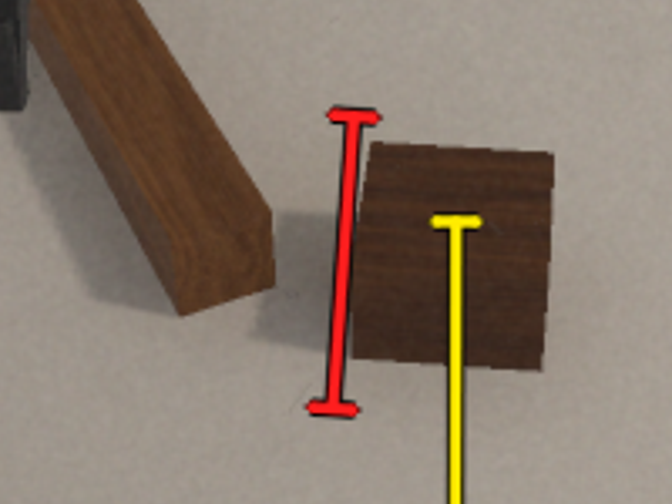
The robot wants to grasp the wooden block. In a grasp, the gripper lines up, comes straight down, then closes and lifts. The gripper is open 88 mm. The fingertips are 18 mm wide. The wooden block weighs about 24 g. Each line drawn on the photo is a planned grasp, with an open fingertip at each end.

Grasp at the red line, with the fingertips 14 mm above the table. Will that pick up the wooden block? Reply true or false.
true
